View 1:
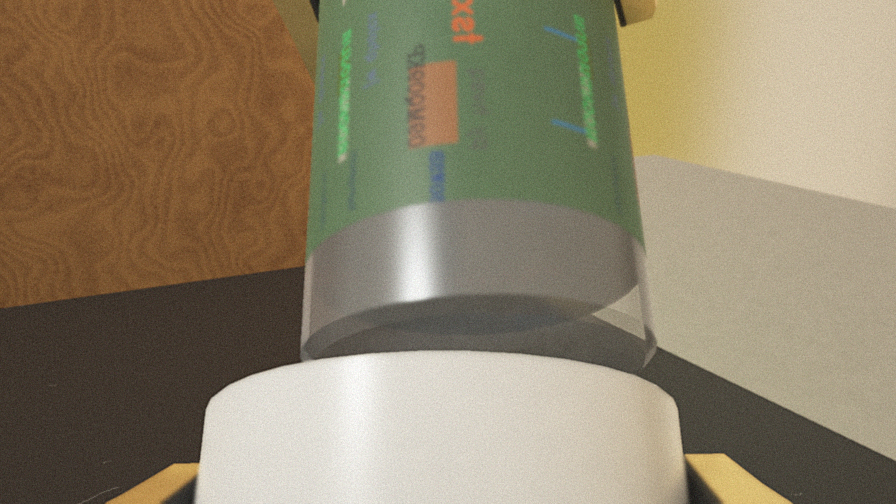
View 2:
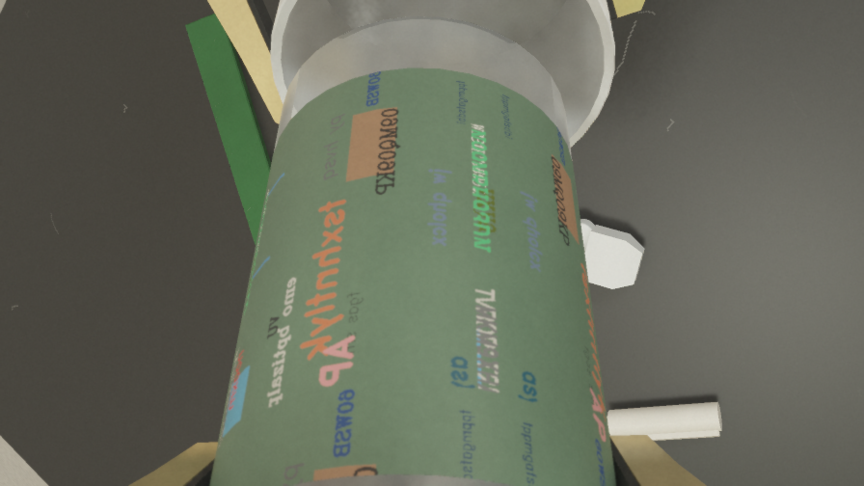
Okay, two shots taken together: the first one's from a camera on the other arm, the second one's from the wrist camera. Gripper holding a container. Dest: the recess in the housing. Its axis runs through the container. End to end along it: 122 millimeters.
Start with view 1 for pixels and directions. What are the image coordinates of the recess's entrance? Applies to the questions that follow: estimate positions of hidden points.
[442, 421]
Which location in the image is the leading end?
[478, 371]
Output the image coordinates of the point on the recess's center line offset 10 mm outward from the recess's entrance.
[442, 359]
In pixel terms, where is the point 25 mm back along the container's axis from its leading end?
[473, 234]
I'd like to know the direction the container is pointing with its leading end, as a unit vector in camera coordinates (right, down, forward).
[0.02, 0.91, -0.42]
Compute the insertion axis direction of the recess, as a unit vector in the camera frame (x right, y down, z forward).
[0.00, 0.91, -0.42]
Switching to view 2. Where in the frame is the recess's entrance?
[441, 77]
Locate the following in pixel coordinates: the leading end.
[424, 129]
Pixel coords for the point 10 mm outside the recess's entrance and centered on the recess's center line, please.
[440, 109]
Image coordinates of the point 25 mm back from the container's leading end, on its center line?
[421, 220]
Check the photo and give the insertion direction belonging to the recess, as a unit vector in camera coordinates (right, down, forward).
[0.03, -0.77, 0.63]
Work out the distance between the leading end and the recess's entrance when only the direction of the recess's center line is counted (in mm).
9.2
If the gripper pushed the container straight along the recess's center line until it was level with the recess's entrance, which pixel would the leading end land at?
[425, 99]
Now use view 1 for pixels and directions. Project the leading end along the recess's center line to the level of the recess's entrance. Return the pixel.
[479, 426]
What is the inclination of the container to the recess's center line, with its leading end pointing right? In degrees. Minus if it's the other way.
1
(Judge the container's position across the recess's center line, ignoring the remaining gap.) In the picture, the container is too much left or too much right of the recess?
Too much right
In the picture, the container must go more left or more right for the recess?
More left
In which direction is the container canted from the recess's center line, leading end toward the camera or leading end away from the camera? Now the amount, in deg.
0°
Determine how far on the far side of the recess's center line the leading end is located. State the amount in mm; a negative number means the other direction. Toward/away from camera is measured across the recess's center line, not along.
4.0
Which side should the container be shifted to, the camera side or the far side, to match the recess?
The camera side, 4.0 mm.
